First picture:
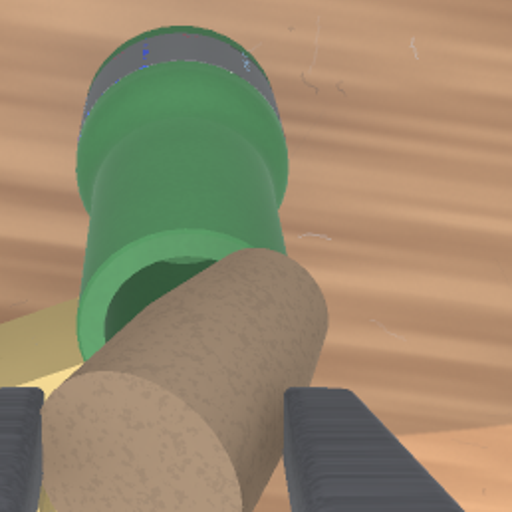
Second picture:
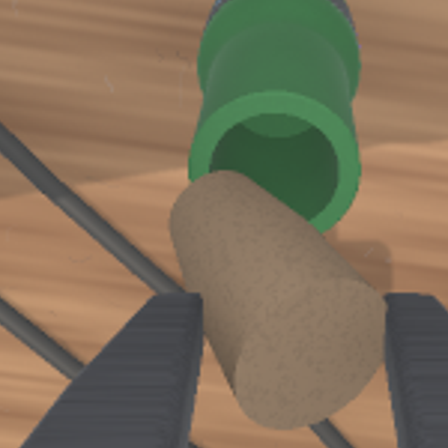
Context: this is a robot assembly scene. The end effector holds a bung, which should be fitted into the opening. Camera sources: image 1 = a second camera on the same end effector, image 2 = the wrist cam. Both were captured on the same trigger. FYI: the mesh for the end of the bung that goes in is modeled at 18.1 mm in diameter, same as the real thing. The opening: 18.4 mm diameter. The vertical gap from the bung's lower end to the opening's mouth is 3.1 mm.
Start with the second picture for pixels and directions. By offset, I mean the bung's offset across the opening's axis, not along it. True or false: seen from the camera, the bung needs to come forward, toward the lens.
True
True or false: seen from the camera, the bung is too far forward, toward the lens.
False
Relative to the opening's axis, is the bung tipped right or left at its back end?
Right
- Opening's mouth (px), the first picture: [188, 330]
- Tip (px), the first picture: [266, 307]
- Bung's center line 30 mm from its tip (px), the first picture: [136, 474]
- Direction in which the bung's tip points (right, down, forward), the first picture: [0.44, -0.25, 0.87]
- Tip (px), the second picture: [215, 214]
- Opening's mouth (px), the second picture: [274, 172]
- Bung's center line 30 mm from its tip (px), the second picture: [313, 353]
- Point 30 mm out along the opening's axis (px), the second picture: [268, 306]
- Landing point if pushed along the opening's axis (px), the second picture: [217, 203]
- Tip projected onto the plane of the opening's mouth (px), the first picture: [263, 291]
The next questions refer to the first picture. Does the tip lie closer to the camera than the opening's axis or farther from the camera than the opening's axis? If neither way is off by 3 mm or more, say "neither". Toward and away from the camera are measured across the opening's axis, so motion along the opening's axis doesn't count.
Closer
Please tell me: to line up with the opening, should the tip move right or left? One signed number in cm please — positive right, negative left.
-0.86
